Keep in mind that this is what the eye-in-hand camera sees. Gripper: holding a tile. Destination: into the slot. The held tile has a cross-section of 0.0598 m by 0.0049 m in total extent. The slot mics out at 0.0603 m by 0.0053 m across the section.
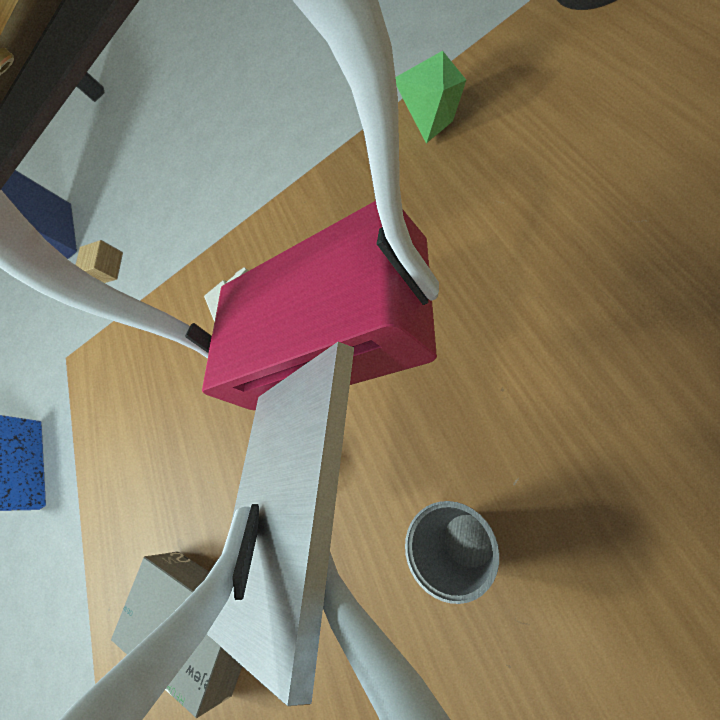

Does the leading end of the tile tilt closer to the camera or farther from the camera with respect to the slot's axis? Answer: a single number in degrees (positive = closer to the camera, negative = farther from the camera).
2

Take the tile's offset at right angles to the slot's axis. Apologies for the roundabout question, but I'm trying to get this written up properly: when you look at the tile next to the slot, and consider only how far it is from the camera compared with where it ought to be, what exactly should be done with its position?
Move it farther from the camera

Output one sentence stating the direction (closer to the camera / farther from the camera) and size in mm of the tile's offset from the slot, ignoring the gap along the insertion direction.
The tile is 2 mm closer to the camera.

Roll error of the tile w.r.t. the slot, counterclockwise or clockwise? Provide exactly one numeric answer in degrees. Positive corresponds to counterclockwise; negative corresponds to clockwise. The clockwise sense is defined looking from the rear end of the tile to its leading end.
21

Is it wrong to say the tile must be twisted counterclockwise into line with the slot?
Yes

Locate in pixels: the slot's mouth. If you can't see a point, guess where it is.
(298, 369)

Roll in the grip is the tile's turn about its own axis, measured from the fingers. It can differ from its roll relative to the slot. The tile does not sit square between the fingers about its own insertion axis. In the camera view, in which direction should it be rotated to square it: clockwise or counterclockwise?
Counterclockwise

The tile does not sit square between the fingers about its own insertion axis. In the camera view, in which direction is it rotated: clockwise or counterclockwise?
Clockwise

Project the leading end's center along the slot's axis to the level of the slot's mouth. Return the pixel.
(298, 367)

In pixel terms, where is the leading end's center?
(298, 376)

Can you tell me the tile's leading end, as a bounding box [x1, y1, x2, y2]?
[258, 340, 354, 400]

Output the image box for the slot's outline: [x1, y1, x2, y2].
[231, 340, 381, 391]

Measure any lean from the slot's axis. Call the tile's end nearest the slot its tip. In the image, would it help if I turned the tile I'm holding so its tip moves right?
No

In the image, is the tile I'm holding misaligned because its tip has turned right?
Yes

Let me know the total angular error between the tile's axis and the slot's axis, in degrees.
6°
